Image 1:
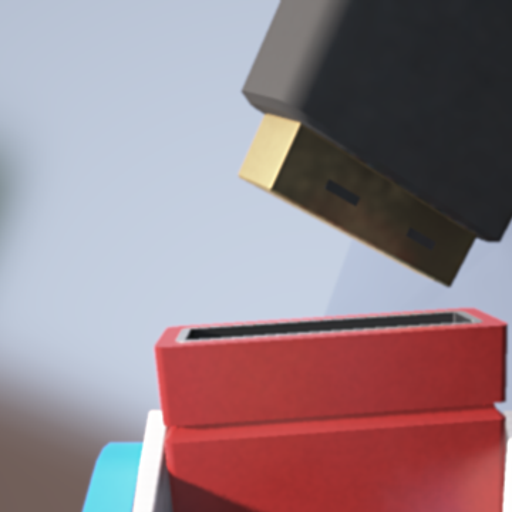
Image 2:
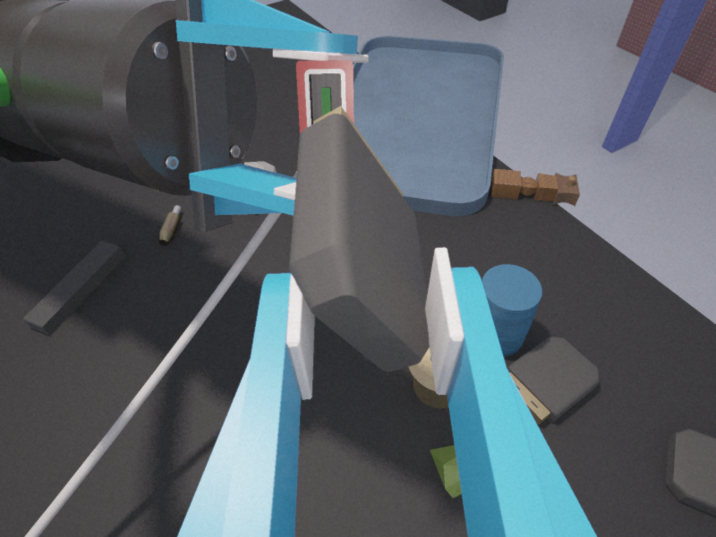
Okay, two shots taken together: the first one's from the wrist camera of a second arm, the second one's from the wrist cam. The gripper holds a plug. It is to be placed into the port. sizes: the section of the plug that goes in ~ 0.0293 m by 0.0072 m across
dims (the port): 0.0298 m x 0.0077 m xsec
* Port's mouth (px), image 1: [327, 325]
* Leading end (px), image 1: [351, 237]
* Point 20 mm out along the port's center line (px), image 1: [318, 125]
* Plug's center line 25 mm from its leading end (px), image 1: [456, 22]
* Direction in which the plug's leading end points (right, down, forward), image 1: [-0.44, 0.87, 0.21]
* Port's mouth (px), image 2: [327, 138]
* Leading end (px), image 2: [361, 159]
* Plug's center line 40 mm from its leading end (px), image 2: [368, 298]
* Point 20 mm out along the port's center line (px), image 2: [322, 149]
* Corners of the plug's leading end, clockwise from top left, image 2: [313, 120], [341, 105], [402, 192], [378, 204]
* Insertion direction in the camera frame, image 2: [-0.01, -0.37, 0.93]
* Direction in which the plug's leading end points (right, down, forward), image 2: [-0.03, -0.78, 0.63]
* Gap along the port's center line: 8.7 mm
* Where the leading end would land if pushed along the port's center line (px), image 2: [360, 154]
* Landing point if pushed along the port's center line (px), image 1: [354, 312]
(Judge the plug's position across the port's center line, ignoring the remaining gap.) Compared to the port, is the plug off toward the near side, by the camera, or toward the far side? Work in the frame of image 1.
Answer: Toward the far side, 8.7 mm.
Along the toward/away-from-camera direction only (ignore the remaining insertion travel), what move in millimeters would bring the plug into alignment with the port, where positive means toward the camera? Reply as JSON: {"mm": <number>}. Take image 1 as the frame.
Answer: {"mm": 8.7}
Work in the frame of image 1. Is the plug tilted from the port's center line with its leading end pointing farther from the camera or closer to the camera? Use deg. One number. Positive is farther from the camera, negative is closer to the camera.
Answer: -4
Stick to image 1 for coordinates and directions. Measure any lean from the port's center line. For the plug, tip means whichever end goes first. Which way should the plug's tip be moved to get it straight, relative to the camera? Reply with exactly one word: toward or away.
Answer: away
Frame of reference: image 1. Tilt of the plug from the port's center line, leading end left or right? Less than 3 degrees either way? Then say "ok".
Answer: Left
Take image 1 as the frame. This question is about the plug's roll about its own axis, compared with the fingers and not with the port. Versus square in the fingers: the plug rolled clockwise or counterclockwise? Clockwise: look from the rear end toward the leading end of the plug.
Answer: Counterclockwise
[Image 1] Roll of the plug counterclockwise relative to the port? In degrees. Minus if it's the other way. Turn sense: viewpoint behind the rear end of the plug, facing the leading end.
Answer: +31
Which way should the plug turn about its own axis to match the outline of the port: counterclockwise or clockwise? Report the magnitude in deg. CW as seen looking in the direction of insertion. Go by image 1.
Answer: Clockwise, 31 degrees
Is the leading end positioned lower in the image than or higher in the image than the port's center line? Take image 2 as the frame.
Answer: Lower
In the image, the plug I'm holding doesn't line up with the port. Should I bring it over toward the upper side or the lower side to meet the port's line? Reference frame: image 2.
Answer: upper
